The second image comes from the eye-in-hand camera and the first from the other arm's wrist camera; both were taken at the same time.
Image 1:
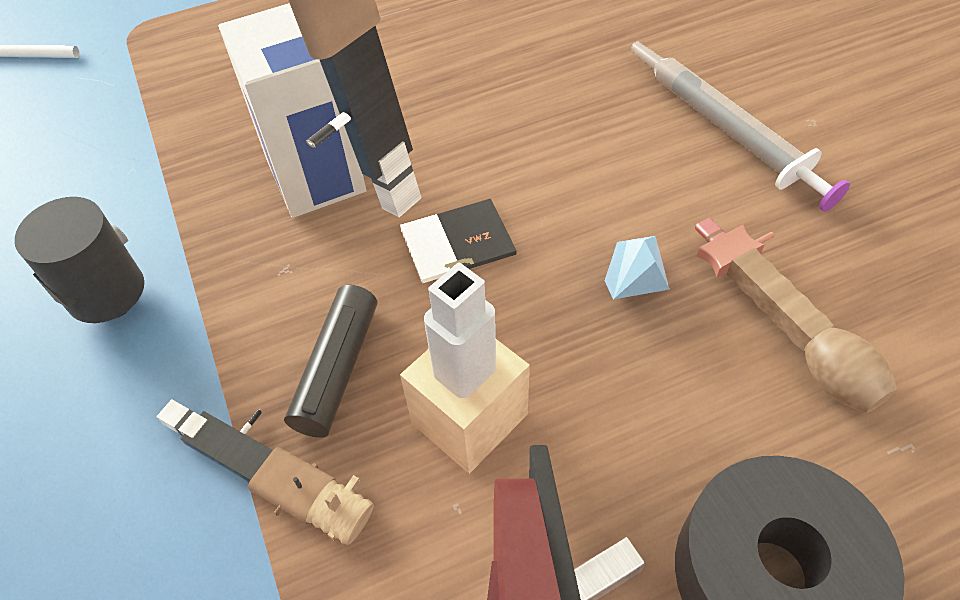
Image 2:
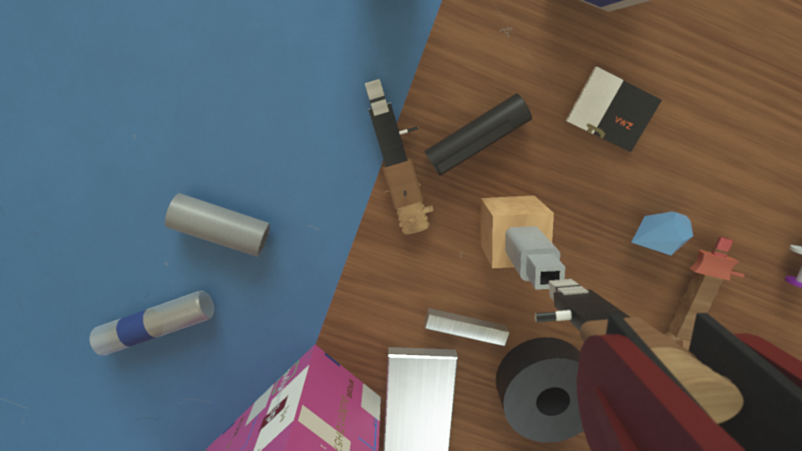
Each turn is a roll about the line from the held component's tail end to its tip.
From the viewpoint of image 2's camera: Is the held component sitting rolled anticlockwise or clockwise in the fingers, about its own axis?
Anticlockwise

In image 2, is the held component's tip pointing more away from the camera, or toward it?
Away

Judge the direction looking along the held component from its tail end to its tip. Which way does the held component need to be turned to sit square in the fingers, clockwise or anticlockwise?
Clockwise

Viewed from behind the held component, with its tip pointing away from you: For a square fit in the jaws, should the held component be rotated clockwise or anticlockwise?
Clockwise

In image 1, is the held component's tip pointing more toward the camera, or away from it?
Away

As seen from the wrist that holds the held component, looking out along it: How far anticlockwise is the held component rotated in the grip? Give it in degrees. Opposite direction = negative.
5
